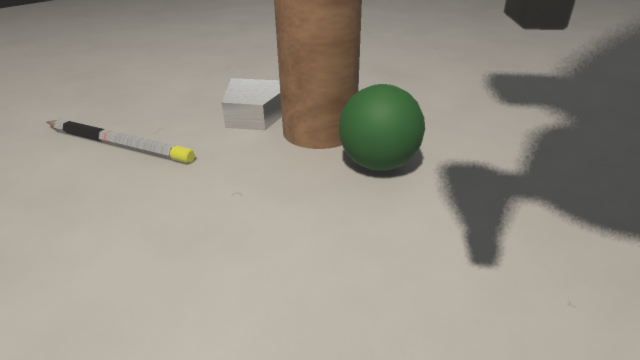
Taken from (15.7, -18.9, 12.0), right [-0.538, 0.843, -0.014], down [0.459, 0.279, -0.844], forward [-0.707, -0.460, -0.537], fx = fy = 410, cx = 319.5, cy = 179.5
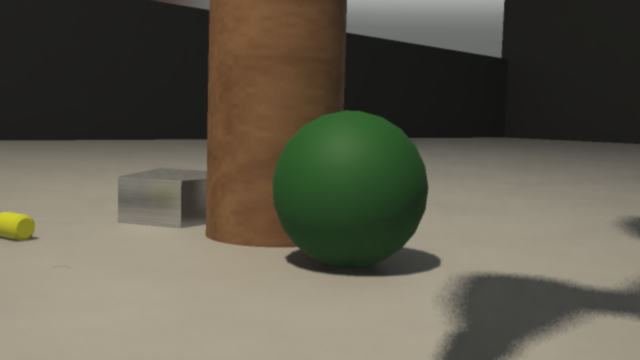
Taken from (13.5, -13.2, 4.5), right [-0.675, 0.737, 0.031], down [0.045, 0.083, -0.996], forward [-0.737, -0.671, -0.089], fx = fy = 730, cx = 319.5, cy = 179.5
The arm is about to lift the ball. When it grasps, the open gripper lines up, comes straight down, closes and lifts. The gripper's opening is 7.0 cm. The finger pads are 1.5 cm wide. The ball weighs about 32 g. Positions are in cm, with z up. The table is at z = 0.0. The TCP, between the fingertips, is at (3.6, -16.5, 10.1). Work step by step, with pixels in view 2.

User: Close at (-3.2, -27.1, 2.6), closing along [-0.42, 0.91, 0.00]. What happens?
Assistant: Open fingertips: (242, 173) and (469, 187)
Their height above the table: 2.6 cm
Way in: clear.
The fingers overlap it by 2.1 cm from their tips.
Width at the pads: 4.5 cm
Once gripped, the pads press on it about 10° from head-on.
Weight: about 32 g
Center of mass: (349, 189), 0.2 cm horizontally from the middle of where it's gripped
The pads can hold that.
Answer: It's held firmly, and lifts cleanly.
